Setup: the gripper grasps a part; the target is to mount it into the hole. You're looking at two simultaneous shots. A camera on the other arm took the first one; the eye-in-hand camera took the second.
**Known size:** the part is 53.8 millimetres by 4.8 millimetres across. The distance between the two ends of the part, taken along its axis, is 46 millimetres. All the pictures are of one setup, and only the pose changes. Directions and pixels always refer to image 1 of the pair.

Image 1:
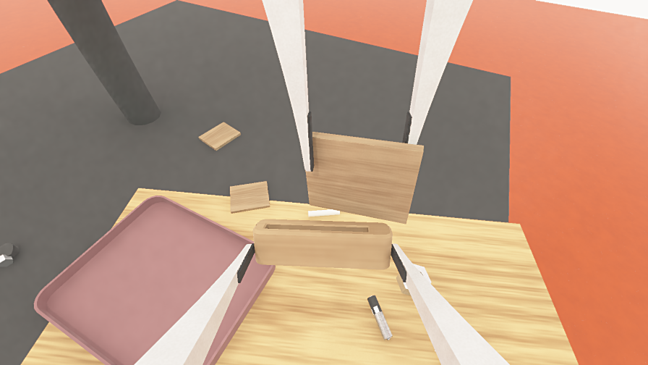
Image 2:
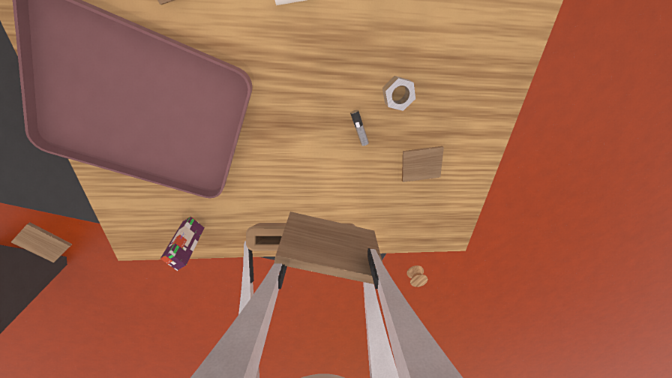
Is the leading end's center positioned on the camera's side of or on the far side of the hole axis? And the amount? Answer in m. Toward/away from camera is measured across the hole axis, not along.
0.010 m to the far side
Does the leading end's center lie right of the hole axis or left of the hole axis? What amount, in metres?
0.022 m right
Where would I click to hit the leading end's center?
[356, 211]
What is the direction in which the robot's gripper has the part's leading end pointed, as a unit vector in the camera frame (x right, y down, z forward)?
[0.04, 0.75, 0.66]

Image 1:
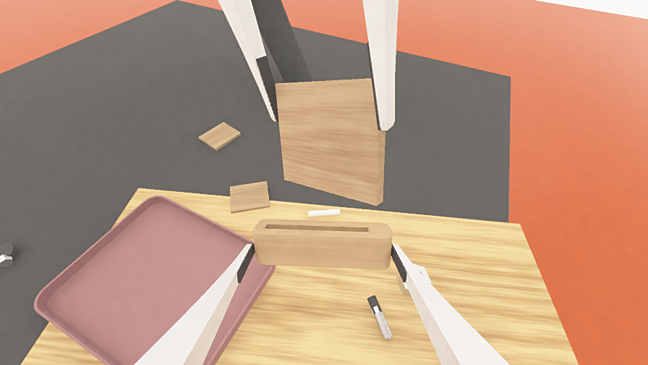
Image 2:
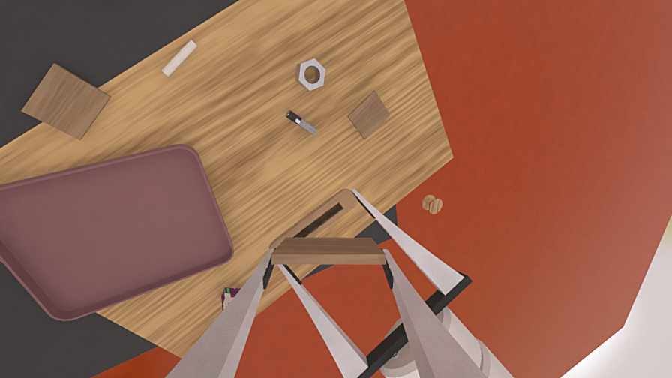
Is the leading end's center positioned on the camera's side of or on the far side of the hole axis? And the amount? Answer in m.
0.012 m to the camera's side
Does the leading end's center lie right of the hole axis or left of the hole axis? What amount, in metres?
0.006 m right
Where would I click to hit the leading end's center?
[327, 189]
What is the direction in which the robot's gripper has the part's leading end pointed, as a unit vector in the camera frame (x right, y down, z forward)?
[0.04, 0.94, 0.35]

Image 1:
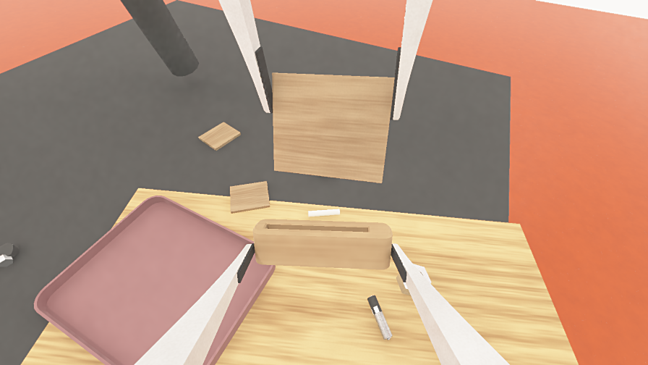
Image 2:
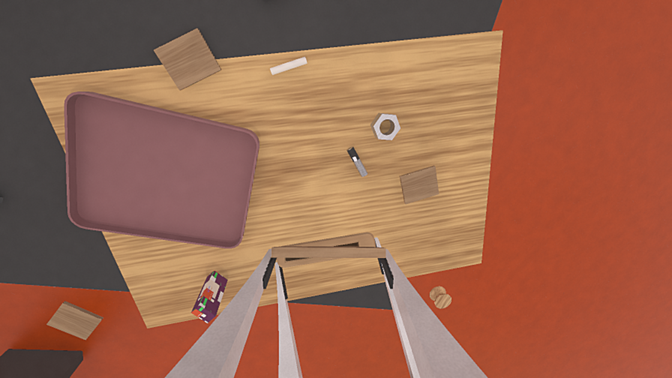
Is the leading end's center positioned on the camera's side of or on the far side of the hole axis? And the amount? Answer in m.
0.001 m to the far side
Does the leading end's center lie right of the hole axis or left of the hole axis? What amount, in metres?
0.006 m right
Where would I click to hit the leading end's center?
[326, 175]
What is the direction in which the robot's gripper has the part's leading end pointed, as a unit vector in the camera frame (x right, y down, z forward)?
[-0.05, 0.94, 0.35]

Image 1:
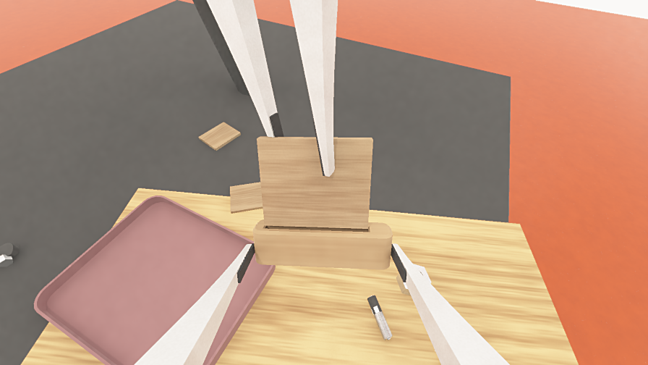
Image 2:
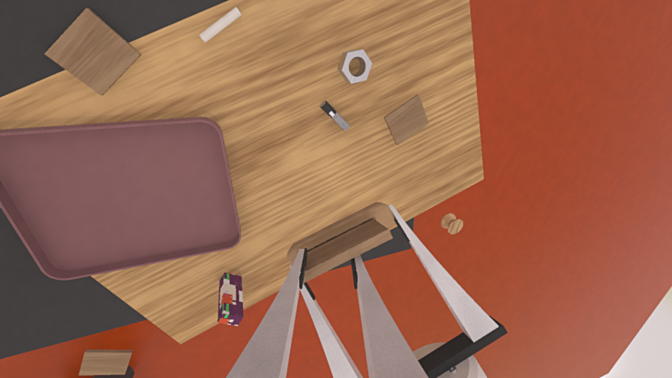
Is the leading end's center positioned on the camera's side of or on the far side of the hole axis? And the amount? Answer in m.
0.000 m
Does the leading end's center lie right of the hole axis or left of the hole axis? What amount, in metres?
0.000 m
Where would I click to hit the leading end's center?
[316, 225]
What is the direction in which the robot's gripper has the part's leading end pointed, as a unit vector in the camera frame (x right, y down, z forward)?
[0.00, 0.94, 0.34]

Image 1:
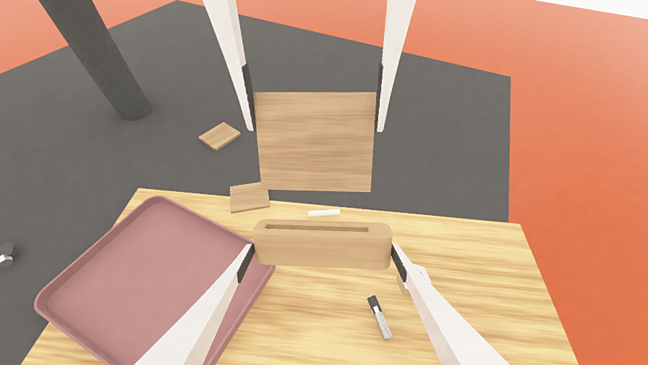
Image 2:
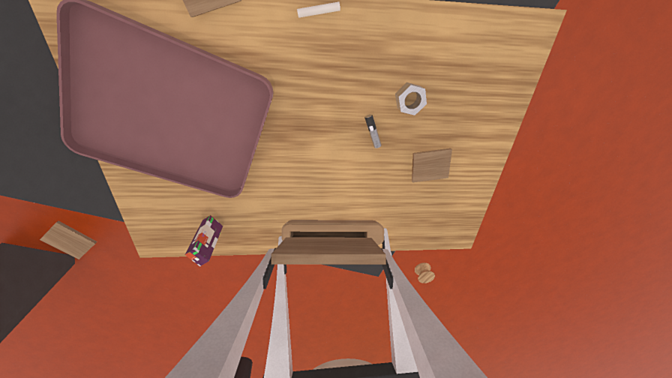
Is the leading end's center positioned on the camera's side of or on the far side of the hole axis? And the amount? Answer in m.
0.000 m
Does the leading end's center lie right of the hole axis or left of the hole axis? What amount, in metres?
0.000 m
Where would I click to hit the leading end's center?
[315, 189]
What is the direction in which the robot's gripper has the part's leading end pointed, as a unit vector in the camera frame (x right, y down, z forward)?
[0.00, 0.94, 0.34]

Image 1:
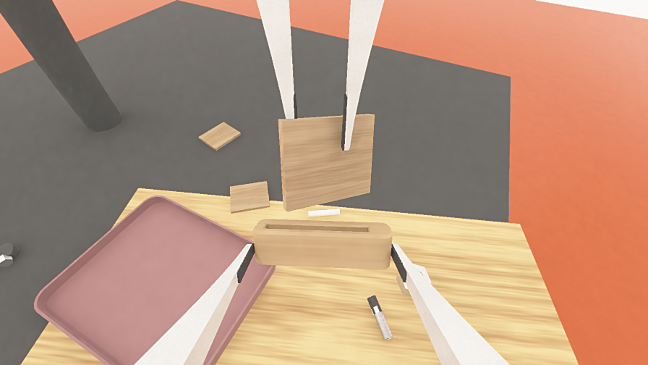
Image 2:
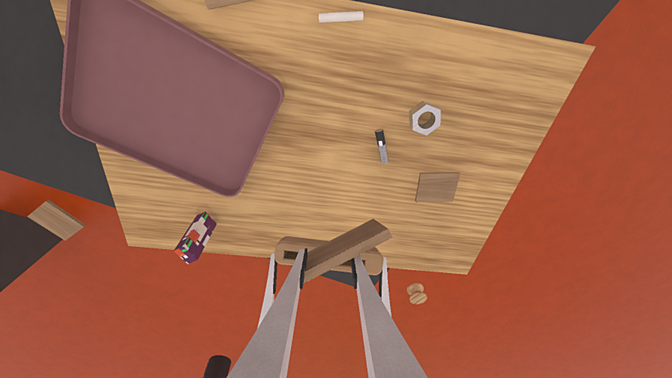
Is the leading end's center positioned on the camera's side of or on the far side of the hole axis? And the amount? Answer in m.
0.014 m to the far side
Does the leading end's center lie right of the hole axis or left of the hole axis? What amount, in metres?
0.007 m right
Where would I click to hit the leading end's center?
[329, 200]
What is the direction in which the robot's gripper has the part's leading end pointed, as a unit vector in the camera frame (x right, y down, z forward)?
[0.00, 0.94, 0.34]
